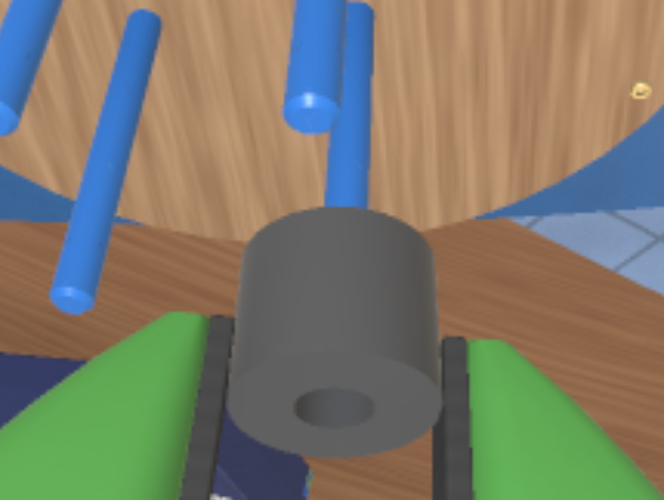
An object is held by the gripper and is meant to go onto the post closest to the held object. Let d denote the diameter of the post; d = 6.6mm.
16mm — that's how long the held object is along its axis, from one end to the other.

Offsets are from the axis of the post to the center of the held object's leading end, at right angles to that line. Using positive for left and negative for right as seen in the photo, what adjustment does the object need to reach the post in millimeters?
+4.0 mm

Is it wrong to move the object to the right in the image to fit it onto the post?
Yes

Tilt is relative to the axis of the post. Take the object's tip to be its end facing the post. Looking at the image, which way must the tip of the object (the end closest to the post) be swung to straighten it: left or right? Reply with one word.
right

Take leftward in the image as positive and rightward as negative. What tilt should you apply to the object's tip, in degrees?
-2°

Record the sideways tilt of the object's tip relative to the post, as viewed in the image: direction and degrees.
Left, 2°

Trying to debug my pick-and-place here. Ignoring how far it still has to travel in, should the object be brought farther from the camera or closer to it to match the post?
Farther

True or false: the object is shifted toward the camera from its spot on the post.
True

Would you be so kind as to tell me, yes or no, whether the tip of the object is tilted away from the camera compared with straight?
Yes

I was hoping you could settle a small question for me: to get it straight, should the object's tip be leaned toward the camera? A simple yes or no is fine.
Yes

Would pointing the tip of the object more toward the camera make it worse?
No
